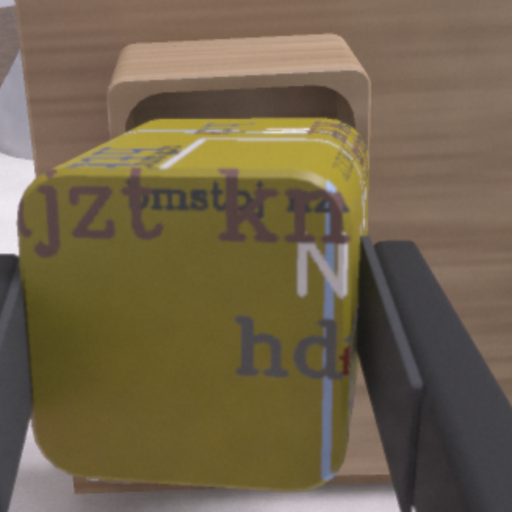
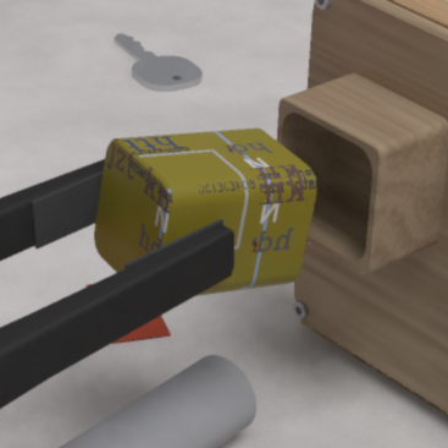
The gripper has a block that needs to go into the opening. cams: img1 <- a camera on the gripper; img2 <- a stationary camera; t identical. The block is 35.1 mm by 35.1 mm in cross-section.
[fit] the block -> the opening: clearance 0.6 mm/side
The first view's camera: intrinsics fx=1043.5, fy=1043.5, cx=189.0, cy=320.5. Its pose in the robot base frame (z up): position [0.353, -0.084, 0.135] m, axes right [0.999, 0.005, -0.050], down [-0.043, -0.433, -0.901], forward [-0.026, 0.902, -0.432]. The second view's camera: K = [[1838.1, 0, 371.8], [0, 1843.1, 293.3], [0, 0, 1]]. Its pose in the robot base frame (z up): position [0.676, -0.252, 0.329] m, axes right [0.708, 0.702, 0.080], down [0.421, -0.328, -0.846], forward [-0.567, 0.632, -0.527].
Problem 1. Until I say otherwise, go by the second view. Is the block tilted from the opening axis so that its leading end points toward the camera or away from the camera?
Toward
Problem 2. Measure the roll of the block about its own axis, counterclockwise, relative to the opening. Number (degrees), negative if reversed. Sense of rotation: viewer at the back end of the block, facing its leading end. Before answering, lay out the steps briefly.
Across its leading end, its midline runs from (265, 258) to (286, 149)
Matched to the opening, that would run from (265, 259) to (286, 149)
So it's rolled about 1° clockwise
Final answer: -1
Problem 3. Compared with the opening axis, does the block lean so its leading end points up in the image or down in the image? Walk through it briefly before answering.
Leading end at (275, 205)
30 mm back along its center line: (182, 214)
If it were straight, that would be at (192, 238)
The difference has a component of 26.2 px up in the image
At about 3.77 px/mm, that's 26.2 / 3.77 = 6.9 mm
Its back end leans asin(6.9 / 30) = 13° that way, so its leading end points down in the image
Final answer: Down
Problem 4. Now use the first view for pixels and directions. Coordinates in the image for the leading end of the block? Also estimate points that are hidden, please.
(245, 239)
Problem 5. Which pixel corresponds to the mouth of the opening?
(241, 200)
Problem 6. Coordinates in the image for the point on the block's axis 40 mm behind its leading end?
(191, 319)
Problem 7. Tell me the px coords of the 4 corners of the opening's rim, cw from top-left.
(121, 94), (355, 83), (351, 297), (138, 306)
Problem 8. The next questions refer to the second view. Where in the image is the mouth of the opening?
(323, 186)
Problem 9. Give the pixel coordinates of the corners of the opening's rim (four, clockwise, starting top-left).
(283, 105), (374, 154), (364, 268), (276, 217)
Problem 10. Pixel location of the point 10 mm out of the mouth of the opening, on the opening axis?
(298, 197)
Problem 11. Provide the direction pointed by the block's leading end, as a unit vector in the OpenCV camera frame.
[0.80, -0.11, 0.59]
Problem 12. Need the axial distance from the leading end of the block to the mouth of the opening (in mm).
18.4 mm
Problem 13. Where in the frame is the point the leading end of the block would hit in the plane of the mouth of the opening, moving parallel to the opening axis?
(323, 185)
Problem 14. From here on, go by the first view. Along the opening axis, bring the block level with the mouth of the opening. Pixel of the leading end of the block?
(240, 198)
